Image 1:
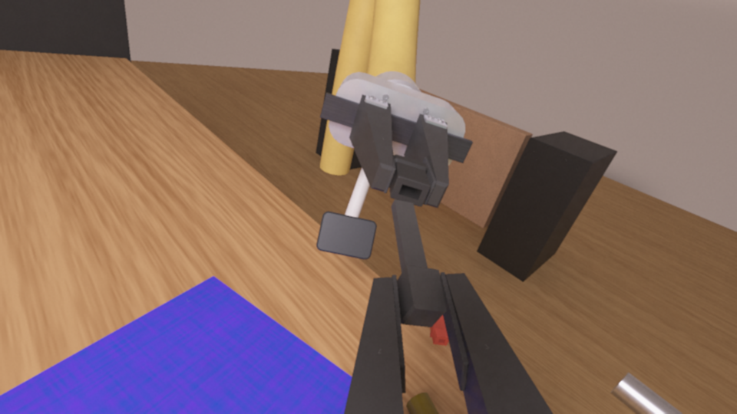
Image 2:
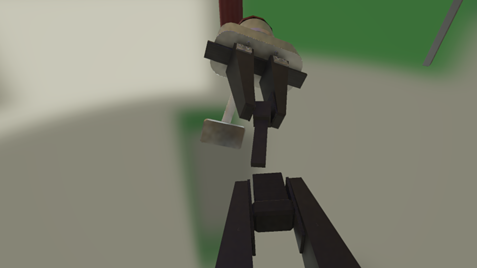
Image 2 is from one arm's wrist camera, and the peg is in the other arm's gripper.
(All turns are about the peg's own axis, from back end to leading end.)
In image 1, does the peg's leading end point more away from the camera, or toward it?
Away
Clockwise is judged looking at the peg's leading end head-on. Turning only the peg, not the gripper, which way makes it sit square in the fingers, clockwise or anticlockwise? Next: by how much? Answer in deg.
Clockwise, 22 deg
